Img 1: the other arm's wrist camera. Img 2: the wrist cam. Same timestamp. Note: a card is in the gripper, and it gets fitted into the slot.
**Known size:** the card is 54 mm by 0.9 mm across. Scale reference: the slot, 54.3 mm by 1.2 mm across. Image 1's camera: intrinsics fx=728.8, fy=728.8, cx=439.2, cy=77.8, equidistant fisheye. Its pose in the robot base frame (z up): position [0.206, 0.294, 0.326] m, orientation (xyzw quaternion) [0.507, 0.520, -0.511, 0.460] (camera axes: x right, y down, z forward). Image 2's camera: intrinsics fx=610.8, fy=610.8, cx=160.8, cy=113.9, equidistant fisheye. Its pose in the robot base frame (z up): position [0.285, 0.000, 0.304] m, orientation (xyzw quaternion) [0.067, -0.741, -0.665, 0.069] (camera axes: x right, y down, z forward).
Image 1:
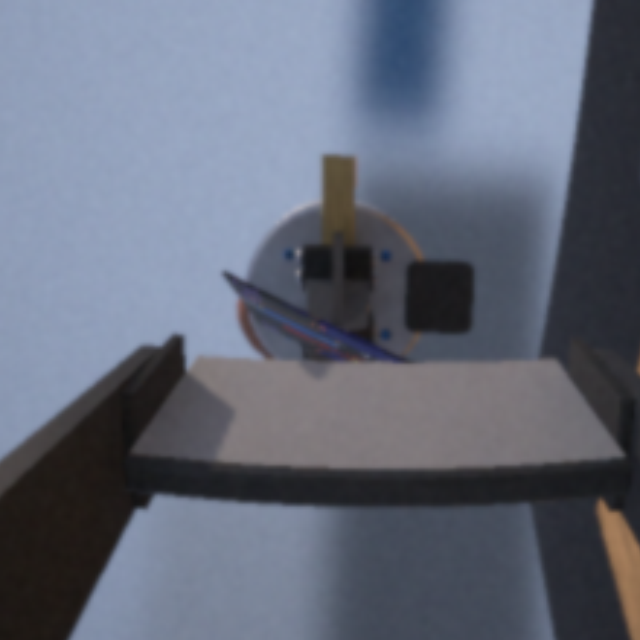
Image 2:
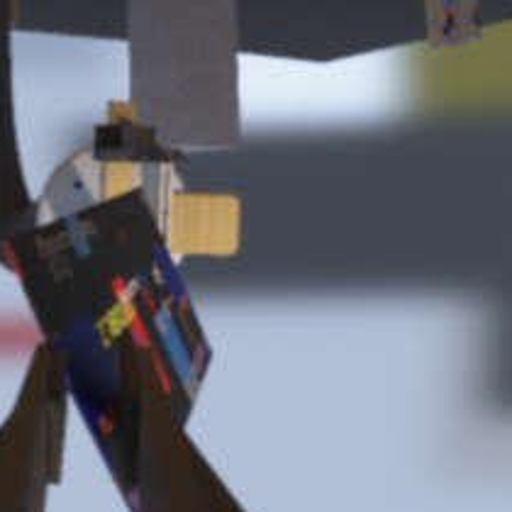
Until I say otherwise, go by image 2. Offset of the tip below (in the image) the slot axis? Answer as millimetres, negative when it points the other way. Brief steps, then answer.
Tip at [176, 271], slot at [164, 255]
Gap along the axis ≈ 13.4 mm
Pushed straight in, it lands at [167, 264]
Its miss has a component of 9.6 px down in the image
Scale that way ≈ 3.18 px/mm
Offset = 9.6 / 3.18 = 3.0 mm
So: +3.0

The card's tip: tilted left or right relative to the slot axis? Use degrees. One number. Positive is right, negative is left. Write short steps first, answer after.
Tip at [176, 271]
50 mm back along its center line: [132, 327]
If it were straight, that would be at [228, 311]
The difference has a component of 92.0 px left
At about 4.68 px/mm, that's 92.0 / 4.68 = 19.7 mm
Its back end leans asin(19.7 / 50) = 23° that way, so its tip points right
So: +23

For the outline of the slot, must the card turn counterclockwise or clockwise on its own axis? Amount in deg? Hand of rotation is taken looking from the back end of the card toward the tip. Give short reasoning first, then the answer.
Across its tip, its midline runs from [142, 190] to [210, 349]
Matched to the slot, that would run from [180, 183] to [173, 353]
So it's rolled about 25° counterclockwise
So: clockwise, 25°

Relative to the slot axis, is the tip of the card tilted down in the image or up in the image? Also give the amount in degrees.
up, 4°

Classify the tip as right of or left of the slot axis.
right

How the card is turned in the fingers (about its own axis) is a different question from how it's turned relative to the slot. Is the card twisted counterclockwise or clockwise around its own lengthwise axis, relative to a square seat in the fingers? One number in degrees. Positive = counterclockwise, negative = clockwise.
+26
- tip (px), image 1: [359, 340]
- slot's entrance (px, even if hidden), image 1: [377, 373]
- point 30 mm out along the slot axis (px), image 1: [377, 319]
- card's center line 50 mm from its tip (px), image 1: [348, 355]
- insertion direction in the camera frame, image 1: [0.08, -0.03, -1.00]
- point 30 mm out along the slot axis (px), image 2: [186, 271]
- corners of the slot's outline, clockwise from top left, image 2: [165, 170], [169, 170], [163, 336], [159, 336]
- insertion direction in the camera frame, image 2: [-0.19, 0.08, 0.98]
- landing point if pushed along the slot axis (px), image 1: [357, 367]
